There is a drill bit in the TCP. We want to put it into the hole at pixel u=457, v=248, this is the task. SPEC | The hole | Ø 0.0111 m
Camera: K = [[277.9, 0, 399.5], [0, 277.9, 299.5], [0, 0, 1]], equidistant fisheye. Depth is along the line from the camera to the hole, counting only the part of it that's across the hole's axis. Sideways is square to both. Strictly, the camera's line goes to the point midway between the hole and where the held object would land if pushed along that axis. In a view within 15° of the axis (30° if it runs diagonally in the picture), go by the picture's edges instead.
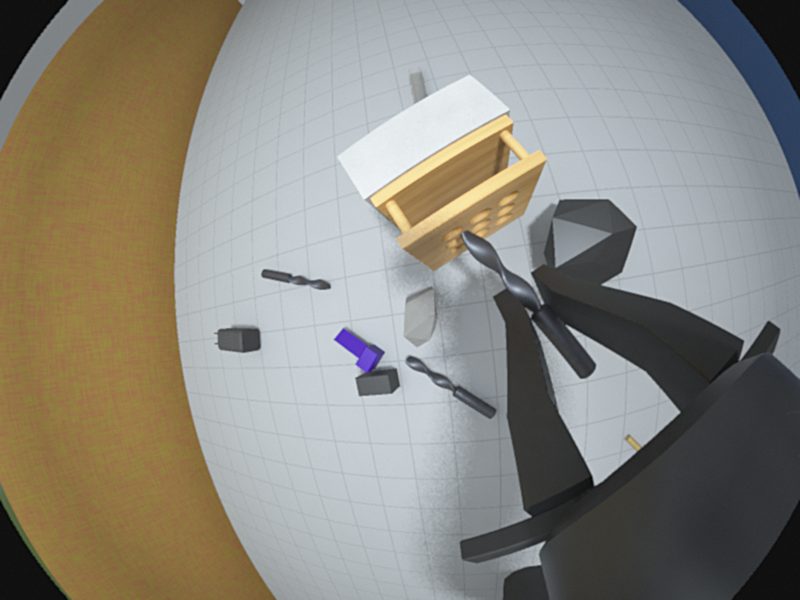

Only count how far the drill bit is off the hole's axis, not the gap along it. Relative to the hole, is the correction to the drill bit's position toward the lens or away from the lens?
Away from the lens

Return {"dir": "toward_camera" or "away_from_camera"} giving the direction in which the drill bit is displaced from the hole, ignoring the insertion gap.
{"dir": "toward_camera"}

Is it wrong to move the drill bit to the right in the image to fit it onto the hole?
Yes

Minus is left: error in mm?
7.6 mm

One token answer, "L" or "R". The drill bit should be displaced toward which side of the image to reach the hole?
L

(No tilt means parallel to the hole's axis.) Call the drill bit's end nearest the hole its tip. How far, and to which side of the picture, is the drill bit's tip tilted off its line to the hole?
12° to the left
